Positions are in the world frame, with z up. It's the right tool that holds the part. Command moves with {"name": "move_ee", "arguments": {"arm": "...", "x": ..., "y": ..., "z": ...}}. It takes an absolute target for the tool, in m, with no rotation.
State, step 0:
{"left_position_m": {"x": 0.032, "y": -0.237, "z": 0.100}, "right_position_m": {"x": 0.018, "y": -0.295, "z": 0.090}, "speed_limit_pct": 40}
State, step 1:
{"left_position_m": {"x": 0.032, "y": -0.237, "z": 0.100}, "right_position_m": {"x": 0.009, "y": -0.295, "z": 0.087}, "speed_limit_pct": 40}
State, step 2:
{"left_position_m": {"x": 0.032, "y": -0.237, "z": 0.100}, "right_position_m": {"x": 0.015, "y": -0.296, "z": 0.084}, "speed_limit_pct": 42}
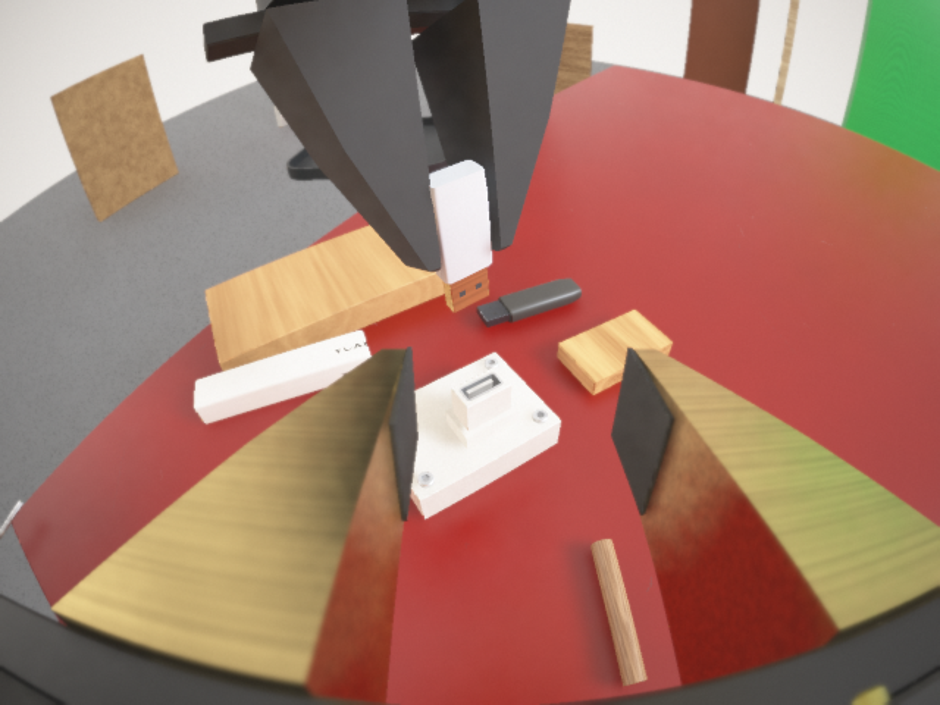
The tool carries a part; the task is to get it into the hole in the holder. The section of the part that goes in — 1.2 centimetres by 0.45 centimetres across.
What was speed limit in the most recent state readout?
42%

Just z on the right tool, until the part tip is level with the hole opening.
{"name": "move_ee", "arguments": {"arm": "right", "x": 0.015, "y": -0.296, "z": 0.052}}
